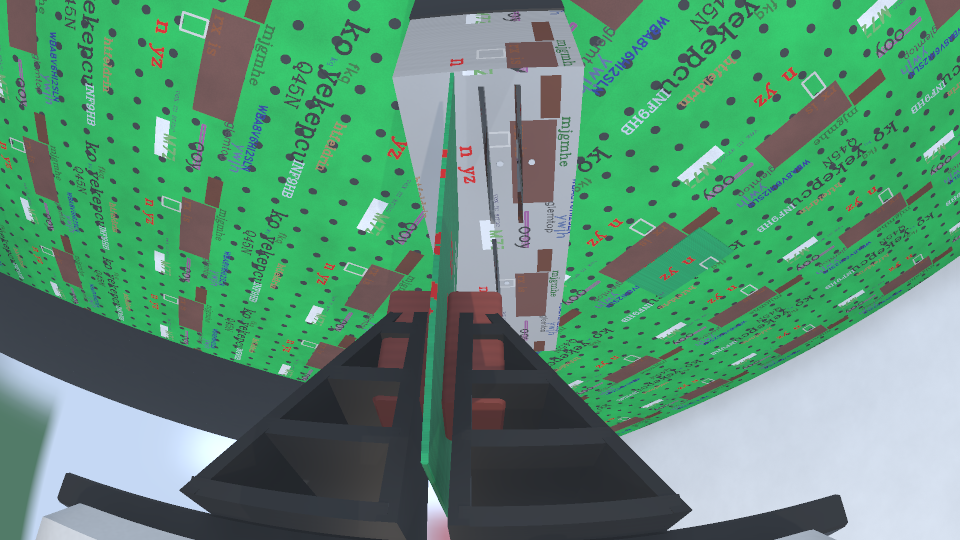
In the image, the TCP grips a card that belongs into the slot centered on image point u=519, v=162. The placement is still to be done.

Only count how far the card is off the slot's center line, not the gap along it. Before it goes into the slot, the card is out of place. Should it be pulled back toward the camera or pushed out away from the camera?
Pushed out
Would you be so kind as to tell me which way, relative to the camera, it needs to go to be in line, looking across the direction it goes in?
Away from the camera
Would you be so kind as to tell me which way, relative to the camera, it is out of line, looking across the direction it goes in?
Toward the camera
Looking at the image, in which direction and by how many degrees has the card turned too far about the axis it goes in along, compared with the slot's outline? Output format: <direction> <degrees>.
clockwise 5
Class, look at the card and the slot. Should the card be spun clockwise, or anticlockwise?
anticlockwise
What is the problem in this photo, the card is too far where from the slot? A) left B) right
A
